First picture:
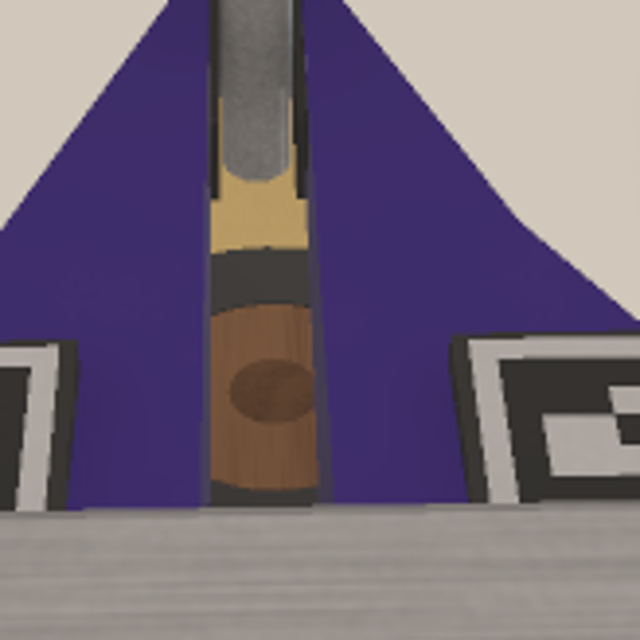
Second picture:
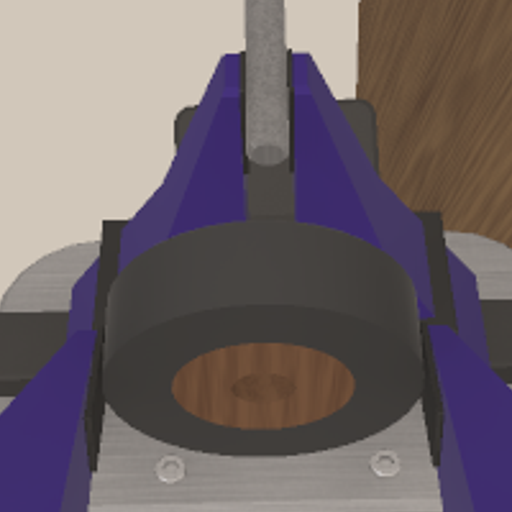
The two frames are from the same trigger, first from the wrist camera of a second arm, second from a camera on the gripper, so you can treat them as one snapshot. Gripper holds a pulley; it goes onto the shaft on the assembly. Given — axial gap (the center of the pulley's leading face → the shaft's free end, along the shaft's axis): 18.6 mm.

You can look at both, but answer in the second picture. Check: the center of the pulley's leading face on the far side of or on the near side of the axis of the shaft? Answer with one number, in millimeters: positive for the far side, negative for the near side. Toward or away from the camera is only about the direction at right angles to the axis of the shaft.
+5.7
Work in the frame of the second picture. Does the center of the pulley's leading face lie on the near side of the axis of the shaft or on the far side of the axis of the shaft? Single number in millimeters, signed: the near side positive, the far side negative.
-5.7
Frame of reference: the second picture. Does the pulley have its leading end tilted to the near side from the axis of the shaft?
no
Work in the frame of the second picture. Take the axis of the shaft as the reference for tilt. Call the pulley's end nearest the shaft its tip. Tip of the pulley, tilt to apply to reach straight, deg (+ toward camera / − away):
2°
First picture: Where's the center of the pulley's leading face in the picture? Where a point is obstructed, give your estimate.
[273, 390]
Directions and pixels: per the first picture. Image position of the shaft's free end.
[256, 165]
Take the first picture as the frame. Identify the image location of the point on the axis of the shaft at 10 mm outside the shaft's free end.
[257, 263]
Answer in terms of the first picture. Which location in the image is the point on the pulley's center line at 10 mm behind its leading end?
[274, 478]
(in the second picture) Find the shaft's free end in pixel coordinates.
[267, 155]
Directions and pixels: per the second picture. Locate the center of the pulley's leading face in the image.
[262, 304]
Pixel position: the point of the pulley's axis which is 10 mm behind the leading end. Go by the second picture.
[263, 377]
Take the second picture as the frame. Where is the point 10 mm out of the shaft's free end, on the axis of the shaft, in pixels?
[269, 220]
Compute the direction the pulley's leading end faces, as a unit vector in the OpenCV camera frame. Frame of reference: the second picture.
[-0.02, -0.79, 0.61]
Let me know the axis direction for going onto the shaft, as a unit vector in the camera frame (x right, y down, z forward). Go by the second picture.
[-0.02, -0.81, 0.59]
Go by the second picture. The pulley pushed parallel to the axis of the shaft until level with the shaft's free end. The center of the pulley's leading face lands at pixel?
[260, 181]
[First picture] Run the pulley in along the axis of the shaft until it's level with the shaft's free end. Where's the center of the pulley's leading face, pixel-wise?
[272, 208]
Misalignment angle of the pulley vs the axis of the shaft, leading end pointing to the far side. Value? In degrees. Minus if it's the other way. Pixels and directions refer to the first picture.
-2
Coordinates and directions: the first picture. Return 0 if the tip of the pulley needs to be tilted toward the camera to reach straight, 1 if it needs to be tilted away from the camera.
1
